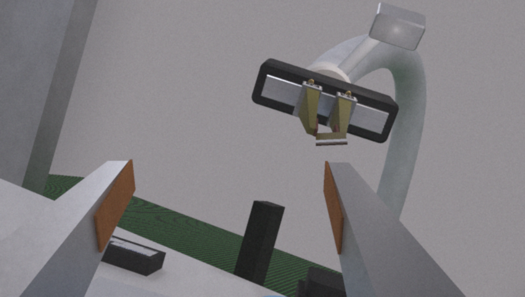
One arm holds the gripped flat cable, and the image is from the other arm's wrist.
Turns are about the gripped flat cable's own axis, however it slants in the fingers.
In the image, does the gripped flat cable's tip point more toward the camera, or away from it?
Toward
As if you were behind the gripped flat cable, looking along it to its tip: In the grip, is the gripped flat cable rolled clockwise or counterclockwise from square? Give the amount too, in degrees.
Clockwise, 21 degrees
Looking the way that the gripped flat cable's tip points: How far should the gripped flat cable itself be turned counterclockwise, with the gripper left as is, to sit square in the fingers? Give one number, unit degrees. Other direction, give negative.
21
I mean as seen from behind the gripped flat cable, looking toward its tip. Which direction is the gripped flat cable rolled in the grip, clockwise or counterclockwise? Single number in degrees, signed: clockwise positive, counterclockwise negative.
21
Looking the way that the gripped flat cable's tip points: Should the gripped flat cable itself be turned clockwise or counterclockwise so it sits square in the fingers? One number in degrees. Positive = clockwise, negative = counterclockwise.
-21
